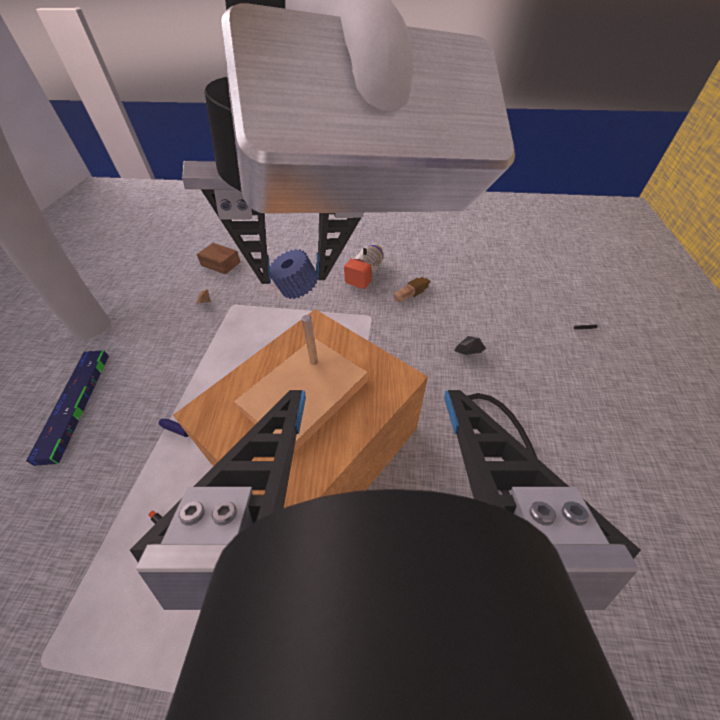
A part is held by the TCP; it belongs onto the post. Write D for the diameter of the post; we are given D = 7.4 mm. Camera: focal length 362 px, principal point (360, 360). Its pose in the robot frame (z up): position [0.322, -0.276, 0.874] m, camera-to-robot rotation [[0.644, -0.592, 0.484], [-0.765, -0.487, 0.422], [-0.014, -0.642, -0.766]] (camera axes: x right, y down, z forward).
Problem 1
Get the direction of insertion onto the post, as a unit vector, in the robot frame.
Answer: [0.00, 0.00, -1.00]

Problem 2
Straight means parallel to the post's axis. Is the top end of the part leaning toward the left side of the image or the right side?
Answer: Left side

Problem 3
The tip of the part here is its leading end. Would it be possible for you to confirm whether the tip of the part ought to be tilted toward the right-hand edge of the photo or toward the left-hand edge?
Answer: It ought to be tilted toward the left-hand edge.

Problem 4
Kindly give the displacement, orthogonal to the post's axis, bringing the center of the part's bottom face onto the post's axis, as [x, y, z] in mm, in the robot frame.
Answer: [1.5, 1.4, 0.0]

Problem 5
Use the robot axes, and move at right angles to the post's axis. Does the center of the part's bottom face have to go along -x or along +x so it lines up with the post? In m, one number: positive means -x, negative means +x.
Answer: -0.0015

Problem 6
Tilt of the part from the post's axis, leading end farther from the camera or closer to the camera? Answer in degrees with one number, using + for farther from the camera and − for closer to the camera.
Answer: 0.2

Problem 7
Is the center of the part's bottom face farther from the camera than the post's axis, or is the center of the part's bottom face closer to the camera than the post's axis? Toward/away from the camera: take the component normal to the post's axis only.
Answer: closer

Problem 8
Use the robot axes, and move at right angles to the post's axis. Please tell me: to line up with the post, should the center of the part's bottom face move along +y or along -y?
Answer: +y
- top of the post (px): (306, 317)
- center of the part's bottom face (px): (299, 283)
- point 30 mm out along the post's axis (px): (300, 285)
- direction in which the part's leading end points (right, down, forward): [0.33, 0.55, 0.77]
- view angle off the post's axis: 47.5°
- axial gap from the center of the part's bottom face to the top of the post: 0.0327 m
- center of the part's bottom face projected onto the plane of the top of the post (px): (306, 319)
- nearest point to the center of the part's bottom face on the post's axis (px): (300, 281)
